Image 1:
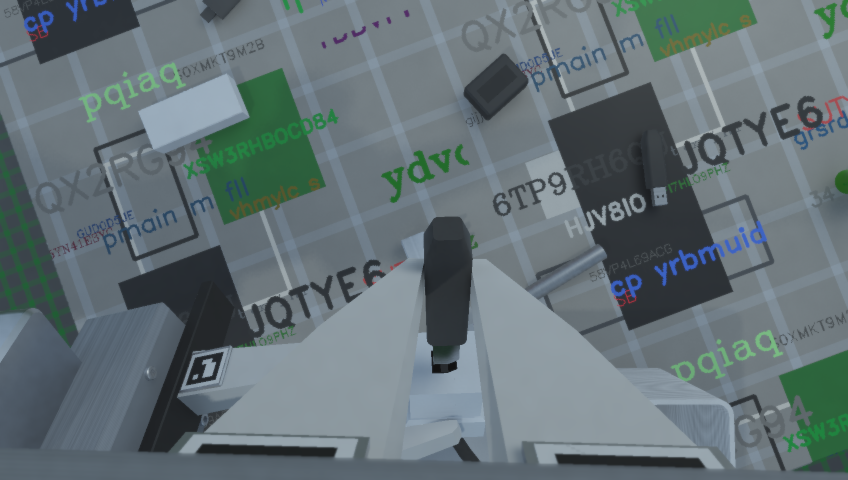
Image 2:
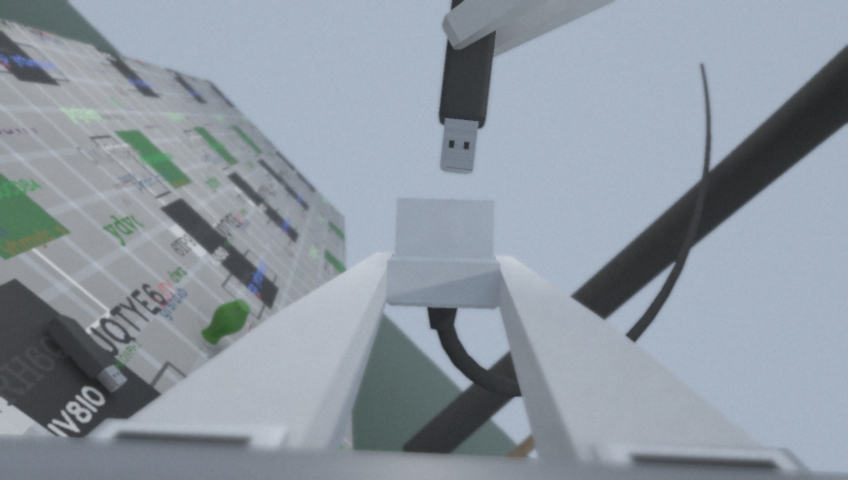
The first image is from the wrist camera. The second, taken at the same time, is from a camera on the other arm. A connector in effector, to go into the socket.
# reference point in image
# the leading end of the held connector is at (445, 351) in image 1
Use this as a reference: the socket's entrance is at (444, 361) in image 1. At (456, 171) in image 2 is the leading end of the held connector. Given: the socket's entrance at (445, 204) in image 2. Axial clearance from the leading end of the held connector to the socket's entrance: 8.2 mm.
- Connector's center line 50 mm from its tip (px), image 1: (447, 230)
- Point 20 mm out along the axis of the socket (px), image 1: (445, 318)
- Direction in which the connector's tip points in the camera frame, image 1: [0.02, 0.68, 0.73]
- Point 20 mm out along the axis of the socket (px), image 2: (447, 123)
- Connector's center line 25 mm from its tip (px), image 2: (467, 69)
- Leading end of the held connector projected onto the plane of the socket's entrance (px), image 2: (455, 204)
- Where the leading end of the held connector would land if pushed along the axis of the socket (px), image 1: (444, 368)
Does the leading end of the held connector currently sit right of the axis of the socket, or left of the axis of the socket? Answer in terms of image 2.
Right
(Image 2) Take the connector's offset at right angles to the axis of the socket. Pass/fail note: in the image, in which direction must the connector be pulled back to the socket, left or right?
Left
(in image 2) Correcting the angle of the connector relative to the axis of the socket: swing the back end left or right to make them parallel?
Left
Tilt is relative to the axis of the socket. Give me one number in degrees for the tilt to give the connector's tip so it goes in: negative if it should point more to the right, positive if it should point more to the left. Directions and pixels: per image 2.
-5°
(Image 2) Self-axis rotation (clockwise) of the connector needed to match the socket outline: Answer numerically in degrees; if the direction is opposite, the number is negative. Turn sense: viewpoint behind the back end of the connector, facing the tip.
-1
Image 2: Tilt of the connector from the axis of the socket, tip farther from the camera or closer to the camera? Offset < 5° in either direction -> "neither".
neither
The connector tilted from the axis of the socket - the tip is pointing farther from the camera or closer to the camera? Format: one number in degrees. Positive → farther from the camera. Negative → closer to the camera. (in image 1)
5
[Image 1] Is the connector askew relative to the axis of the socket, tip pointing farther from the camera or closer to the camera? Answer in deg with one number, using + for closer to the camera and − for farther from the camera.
-5
